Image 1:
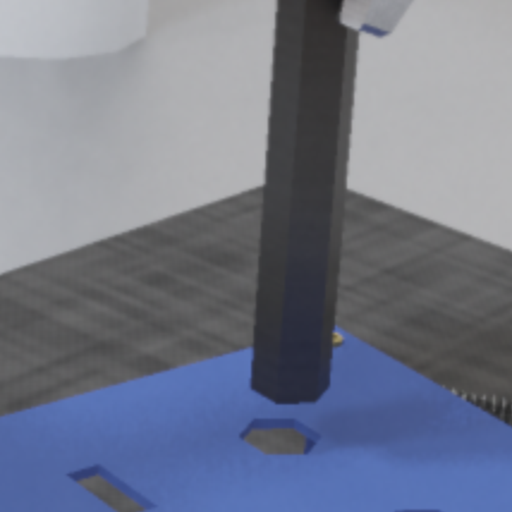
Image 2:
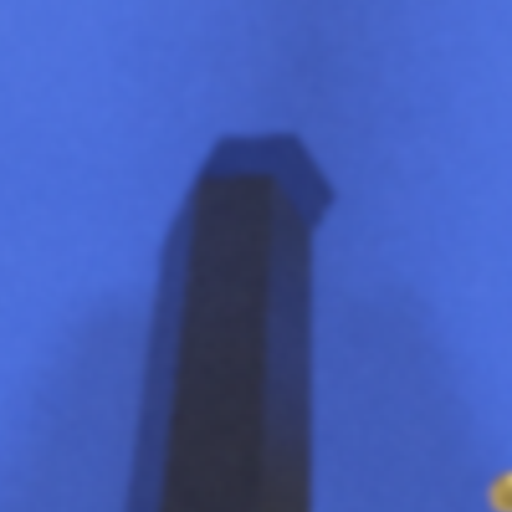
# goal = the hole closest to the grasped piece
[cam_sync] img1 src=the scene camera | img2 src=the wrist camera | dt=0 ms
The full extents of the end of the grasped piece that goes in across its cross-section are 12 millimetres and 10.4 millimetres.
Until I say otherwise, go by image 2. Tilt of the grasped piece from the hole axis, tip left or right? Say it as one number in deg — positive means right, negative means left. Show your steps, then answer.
Tip at (238, 233)
30 mm back along its center line: (226, 402)
If it were straight, that would be at (211, 402)
The difference has a component of 14.9 px right
At about 14.37 px/mm, that's 14.9 / 14.37 = 1.0 mm
Its rear end leans asin(1.0 / 30) = 2° that way, so its tip points left
So: -2
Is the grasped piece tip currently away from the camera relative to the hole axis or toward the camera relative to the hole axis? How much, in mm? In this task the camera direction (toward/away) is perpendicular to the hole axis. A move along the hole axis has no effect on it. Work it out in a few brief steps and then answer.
Image 2: tip at (238, 233), hole at (260, 196)
Image 1: tip at (289, 389), hole at (280, 436)
Let g be the gap along the axis, d the offset away from image 2's camera, and s the offset to the right in image 2
s ≈ -1.4 mm
In image 2 it looks 3.2 mm out along the axis: 0.38 g + 0.92 d + 0.01 s = 3.2
In image 1 it looks 7.1 mm out along the axis: 0.88 g + 0.25 d + 0.4 s = 7.1
Solving: g = 8.7 mm, d = -0.1 mm
So: 0.1 mm toward
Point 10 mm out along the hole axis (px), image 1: (286, 377)
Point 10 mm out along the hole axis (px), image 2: (253, 243)
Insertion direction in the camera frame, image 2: [0.00, -0.39, 0.92]
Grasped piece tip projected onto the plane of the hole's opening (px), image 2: (244, 193)
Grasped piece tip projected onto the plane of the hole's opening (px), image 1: (284, 440)
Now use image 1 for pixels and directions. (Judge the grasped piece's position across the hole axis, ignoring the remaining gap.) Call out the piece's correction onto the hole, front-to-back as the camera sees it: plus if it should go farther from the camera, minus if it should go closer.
+1.2 mm
